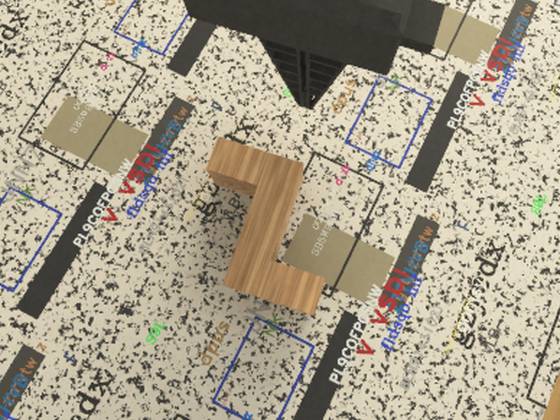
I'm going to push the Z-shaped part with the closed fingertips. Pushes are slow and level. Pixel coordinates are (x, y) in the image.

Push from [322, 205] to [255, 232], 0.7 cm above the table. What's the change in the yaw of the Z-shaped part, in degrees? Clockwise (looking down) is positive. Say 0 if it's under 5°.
-28
